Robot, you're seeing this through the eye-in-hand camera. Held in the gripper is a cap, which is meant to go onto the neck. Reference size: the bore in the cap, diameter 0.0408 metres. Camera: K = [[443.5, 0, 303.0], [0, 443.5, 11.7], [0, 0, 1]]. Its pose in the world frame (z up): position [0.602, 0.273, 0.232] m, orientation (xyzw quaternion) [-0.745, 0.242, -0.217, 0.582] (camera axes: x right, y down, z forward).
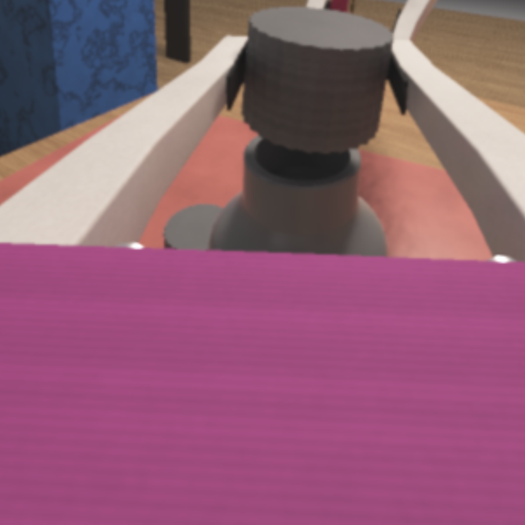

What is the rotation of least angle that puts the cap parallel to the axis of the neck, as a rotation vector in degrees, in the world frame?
[-3, -3, 0]
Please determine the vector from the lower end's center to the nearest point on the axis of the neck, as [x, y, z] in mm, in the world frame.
[0.2, 3.3, 0.0]
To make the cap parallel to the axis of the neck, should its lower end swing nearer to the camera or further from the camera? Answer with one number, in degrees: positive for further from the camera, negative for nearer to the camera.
-1
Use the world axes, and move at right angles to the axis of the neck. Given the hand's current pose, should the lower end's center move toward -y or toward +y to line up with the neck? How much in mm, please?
3 mm +y
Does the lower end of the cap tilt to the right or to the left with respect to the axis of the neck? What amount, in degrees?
4° left
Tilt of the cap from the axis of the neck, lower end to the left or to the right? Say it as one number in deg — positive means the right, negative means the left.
-4
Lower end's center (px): (310, 115)
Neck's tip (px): (302, 151)
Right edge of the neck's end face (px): (358, 154)
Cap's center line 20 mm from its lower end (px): (317, 57)
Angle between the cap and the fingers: 89°
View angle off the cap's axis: 63°
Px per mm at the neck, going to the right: 3.0
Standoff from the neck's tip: 15 mm
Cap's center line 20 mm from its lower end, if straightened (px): (312, 56)
